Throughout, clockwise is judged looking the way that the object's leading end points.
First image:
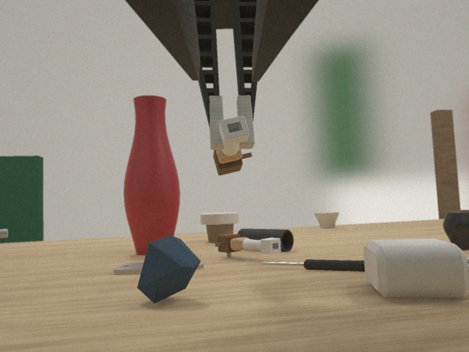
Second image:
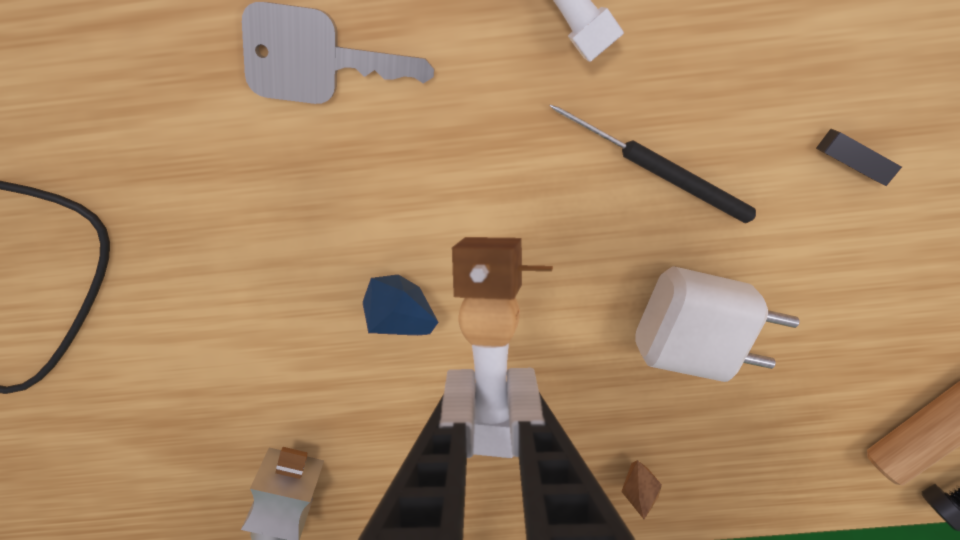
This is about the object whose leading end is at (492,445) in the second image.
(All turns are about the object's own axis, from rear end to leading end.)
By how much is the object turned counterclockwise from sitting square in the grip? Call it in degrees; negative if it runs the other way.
-12.1

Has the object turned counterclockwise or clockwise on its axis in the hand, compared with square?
clockwise
